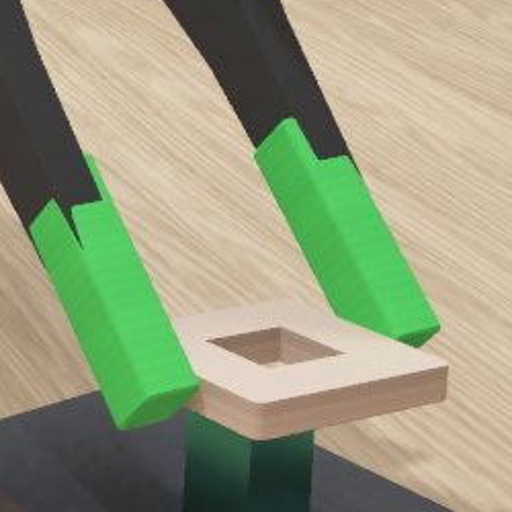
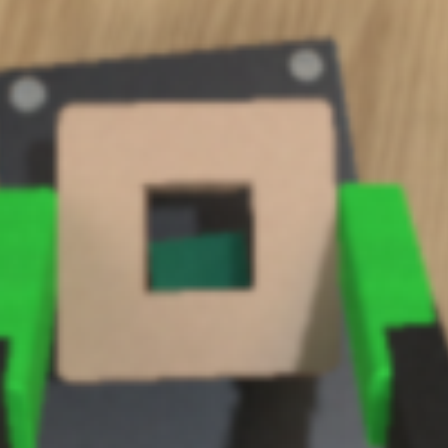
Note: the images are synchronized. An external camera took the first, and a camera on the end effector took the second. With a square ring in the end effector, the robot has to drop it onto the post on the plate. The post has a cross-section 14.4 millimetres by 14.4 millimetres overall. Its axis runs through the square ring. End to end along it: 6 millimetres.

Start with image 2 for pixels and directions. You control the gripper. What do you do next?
Swing the square ring's top 4 degrees up in the image, pivoting on its leading end. Twist it 6 degrees counterclockwise, as seen from its top. Move the square ring 4.8 mm down in the image. Then guide it straight on.
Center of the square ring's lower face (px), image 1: (273, 383)
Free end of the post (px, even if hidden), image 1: (251, 408)
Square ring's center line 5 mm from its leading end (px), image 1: (274, 352)
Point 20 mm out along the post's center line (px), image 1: (258, 292)
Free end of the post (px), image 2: (201, 283)
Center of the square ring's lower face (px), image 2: (200, 243)
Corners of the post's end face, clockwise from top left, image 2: (147, 242), (243, 231), (255, 325), (158, 338)
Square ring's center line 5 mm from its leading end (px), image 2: (199, 237)
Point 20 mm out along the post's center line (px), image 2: (200, 255)
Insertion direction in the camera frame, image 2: [-0.11, 0.27, 0.96]
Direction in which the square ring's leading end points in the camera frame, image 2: [-0.08, 0.21, 0.97]
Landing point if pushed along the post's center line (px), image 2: (201, 252)
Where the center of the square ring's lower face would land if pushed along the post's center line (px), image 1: (270, 419)
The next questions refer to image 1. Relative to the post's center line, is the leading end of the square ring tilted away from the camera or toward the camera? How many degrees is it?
Toward, 4 degrees
